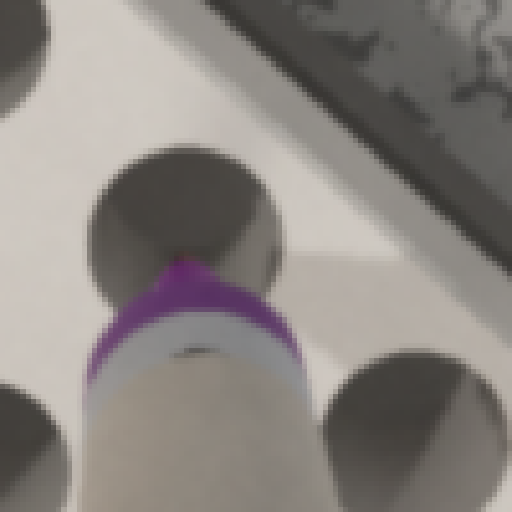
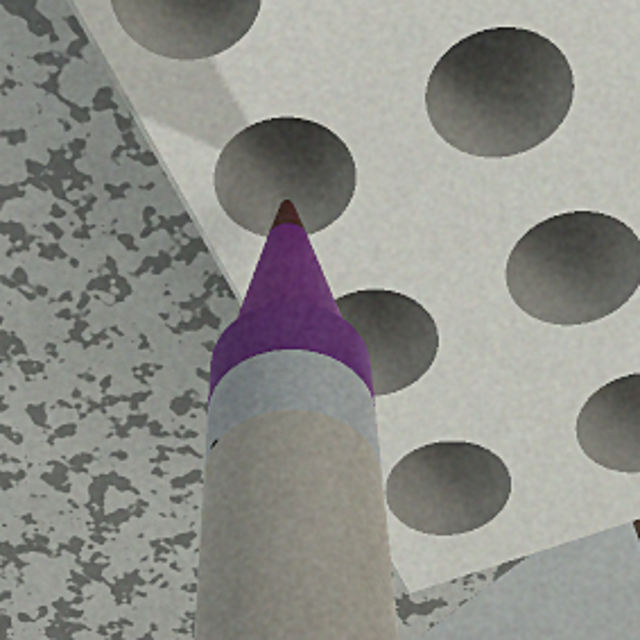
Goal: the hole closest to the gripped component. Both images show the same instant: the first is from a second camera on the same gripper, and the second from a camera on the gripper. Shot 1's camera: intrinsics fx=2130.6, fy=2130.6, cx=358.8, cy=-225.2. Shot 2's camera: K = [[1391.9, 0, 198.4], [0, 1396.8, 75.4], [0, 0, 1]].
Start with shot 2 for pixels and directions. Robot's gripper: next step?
It's lined up and straight, so push it straight in.
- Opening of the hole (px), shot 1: (185, 243)
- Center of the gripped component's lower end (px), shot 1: (184, 261)
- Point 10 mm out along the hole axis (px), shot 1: (184, 272)
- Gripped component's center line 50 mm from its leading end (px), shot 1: (201, 454)
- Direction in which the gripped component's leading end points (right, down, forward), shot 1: [-0.11, -0.07, 0.99]
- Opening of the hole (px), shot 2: (285, 179)
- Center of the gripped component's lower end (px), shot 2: (287, 205)
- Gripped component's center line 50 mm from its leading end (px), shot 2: (292, 454)
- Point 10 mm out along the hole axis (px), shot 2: (288, 218)
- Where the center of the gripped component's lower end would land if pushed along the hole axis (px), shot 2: (285, 180)
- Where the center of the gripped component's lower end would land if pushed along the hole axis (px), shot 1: (184, 242)

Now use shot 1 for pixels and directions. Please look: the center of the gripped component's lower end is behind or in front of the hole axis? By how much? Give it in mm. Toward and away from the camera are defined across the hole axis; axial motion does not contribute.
In front, 0.1 mm

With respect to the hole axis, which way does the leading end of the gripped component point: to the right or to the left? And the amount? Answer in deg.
Left, 2 deg
